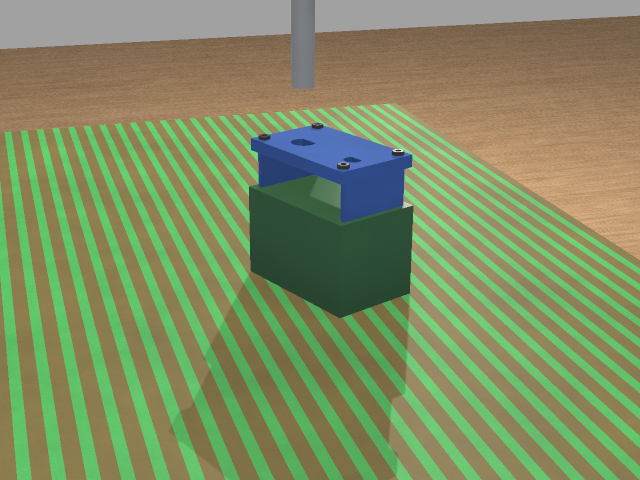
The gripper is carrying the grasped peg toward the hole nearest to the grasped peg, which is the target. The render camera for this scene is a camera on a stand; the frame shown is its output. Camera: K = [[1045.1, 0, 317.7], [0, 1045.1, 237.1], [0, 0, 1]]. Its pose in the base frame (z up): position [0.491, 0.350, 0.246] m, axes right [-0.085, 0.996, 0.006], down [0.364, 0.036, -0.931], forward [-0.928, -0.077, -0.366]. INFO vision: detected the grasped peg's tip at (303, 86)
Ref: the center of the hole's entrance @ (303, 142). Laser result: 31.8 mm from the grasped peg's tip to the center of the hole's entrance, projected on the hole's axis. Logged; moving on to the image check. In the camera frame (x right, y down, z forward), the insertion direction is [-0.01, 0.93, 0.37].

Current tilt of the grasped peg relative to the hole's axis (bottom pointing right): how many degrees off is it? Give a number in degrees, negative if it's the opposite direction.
0
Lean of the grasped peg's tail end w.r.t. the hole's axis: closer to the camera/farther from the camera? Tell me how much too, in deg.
0°
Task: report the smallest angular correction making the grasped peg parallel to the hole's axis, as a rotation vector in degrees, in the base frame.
[0, 0, 0]
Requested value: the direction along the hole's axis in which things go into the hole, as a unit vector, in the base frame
[0.00, 0.00, -1.00]
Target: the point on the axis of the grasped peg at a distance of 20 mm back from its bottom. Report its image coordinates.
(303, 49)
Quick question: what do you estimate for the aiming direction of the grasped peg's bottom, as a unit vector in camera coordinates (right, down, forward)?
[0.00, 0.93, 0.36]
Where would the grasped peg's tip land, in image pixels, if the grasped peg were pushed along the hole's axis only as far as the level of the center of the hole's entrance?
(303, 142)
